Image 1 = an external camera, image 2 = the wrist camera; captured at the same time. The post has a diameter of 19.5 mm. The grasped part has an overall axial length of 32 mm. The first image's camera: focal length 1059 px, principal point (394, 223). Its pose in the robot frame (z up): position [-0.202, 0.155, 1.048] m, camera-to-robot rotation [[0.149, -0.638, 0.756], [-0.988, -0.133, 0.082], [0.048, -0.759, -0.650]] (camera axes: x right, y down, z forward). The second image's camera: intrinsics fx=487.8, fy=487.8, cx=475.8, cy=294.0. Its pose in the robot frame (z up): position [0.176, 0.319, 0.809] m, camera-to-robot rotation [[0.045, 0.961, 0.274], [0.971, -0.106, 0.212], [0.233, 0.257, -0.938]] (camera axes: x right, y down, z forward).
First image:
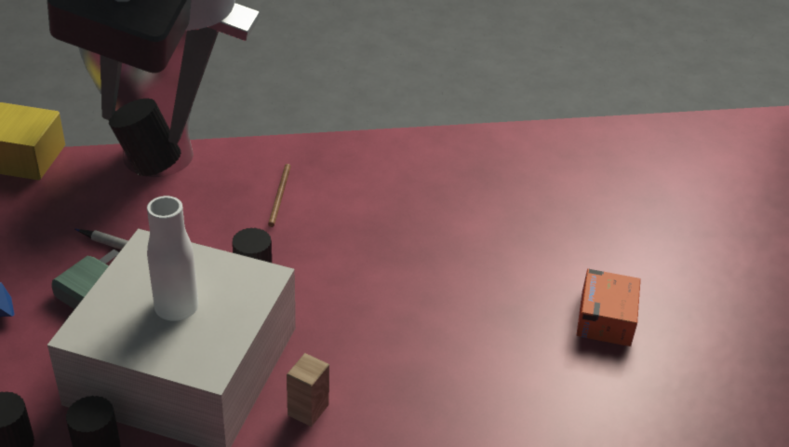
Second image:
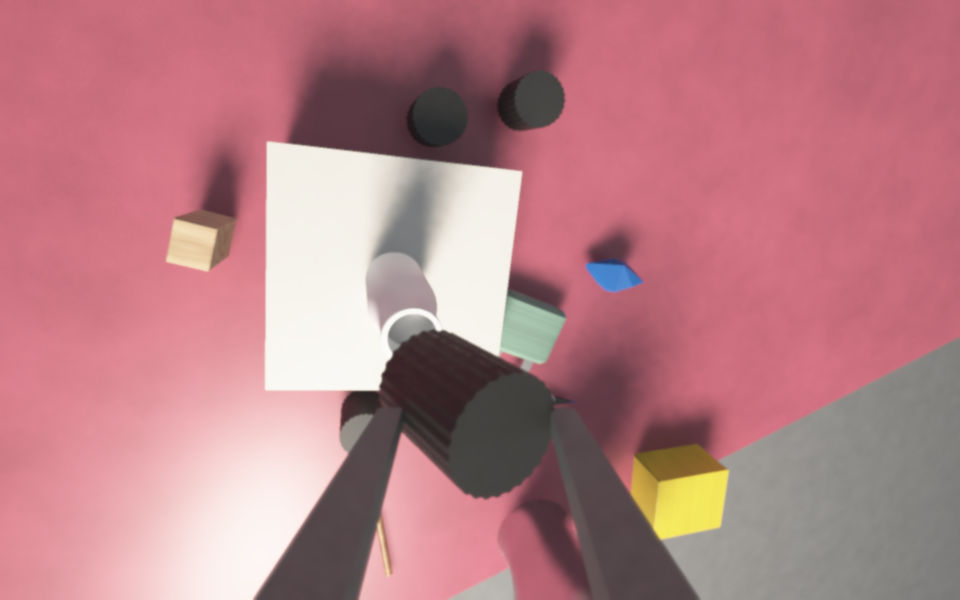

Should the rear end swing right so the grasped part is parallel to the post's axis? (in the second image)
no
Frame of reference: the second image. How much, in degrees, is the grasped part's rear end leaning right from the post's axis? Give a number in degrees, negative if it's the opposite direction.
20
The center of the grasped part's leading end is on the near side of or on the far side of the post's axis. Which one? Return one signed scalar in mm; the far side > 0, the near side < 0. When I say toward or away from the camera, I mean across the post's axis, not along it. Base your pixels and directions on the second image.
0
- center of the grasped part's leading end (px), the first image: (158, 161)
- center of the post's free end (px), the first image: (164, 206)
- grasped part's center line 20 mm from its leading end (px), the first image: (141, 130)
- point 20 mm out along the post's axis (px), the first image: (161, 178)
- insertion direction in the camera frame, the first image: [-0.05, 0.76, 0.65]
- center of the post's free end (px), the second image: (412, 337)
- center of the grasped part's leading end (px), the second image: (428, 380)
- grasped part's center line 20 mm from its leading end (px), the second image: (473, 412)
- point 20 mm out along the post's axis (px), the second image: (421, 362)
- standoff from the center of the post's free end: 32 mm
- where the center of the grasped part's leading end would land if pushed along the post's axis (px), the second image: (413, 336)
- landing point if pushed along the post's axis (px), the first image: (163, 206)
